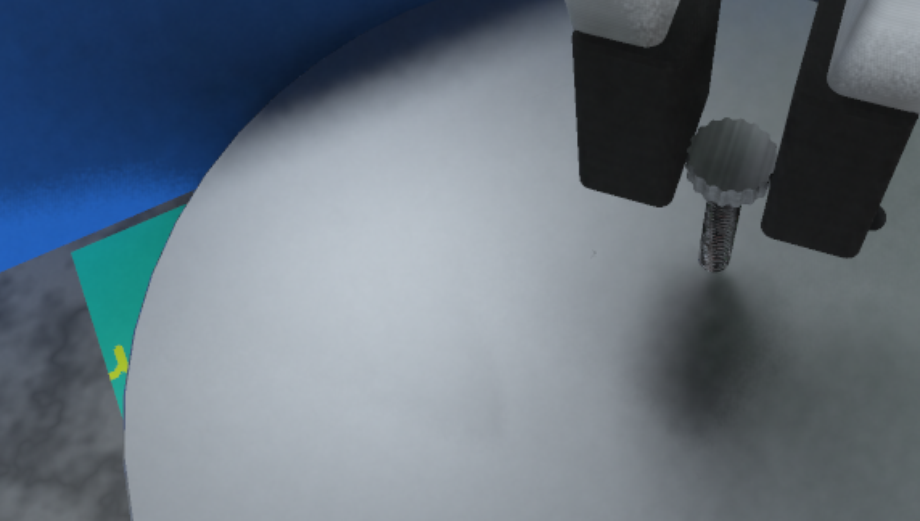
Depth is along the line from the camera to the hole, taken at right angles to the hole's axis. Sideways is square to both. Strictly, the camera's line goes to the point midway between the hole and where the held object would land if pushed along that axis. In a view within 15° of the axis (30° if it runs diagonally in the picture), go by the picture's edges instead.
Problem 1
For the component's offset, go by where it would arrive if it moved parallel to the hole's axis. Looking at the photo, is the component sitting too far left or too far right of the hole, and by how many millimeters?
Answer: Too far left, 16.9 mm
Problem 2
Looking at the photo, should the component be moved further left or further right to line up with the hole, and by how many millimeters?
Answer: Further right, 16.9 mm
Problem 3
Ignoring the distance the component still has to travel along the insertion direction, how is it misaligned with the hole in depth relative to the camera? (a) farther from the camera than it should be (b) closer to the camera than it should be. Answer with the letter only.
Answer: b
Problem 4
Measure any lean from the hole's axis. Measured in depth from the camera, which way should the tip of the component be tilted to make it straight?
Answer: Toward the camera
